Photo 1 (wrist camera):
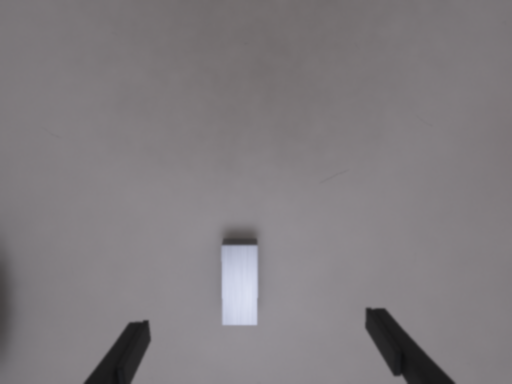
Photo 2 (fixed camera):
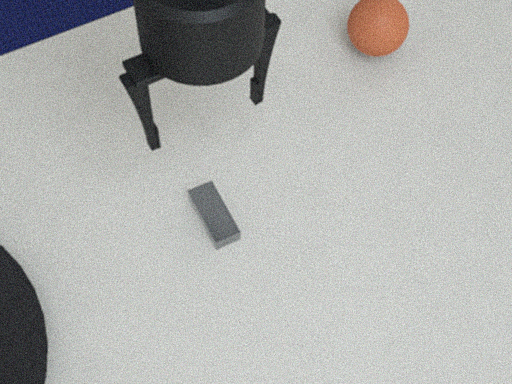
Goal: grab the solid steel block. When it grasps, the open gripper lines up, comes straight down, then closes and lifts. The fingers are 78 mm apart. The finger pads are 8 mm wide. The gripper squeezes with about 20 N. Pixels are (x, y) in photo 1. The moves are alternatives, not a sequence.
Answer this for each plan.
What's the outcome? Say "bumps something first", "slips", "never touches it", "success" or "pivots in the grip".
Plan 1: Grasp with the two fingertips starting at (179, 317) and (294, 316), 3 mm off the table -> success
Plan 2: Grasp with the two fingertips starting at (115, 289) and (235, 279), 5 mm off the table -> bumps something first
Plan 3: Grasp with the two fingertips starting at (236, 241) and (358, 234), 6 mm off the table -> bumps something first
